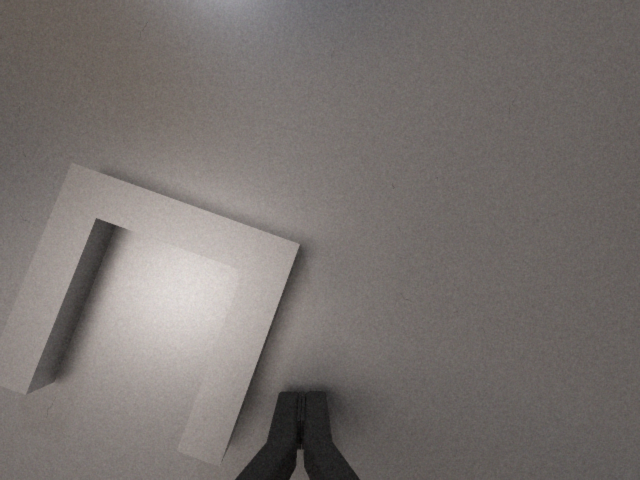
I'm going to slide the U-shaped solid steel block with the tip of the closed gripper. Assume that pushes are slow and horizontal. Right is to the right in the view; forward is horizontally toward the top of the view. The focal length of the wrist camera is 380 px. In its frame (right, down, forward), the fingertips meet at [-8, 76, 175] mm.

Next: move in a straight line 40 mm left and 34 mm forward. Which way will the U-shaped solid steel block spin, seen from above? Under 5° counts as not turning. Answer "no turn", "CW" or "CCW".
no turn

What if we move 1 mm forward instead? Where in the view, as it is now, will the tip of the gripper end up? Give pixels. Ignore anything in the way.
[302, 403]

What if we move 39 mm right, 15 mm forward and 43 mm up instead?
[410, 406]
